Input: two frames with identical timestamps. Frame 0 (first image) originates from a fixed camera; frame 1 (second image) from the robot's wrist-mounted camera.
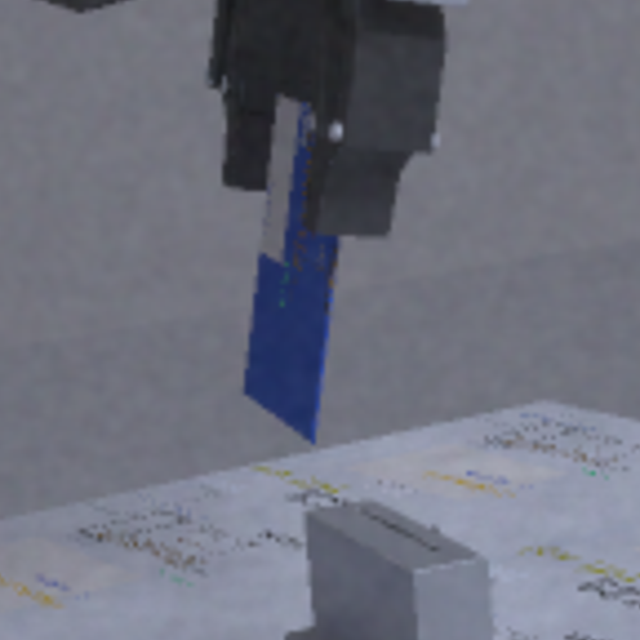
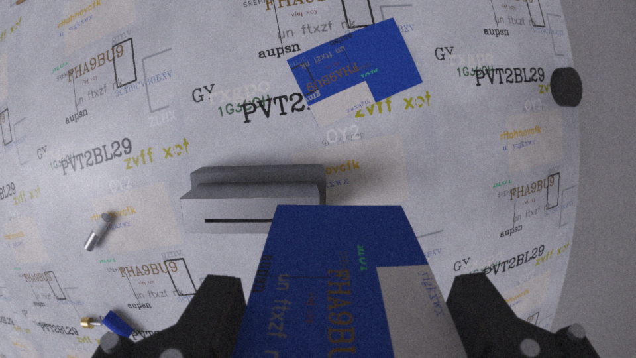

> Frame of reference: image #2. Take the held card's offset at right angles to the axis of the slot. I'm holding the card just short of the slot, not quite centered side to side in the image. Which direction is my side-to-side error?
Rightward.
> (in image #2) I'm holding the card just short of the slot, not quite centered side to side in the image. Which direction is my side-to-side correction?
Leftward.
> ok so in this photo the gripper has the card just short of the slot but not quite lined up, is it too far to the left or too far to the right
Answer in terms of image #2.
too far to the right
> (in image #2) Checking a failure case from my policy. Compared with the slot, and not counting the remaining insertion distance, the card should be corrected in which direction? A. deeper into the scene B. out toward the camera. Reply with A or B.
A
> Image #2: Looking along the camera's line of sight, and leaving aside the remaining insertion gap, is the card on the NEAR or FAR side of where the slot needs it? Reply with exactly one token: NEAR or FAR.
NEAR
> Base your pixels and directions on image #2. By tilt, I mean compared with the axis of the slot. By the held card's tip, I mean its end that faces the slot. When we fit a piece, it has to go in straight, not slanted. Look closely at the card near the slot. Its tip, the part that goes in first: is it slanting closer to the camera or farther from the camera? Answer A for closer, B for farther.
A
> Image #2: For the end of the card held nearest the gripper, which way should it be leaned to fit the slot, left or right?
right
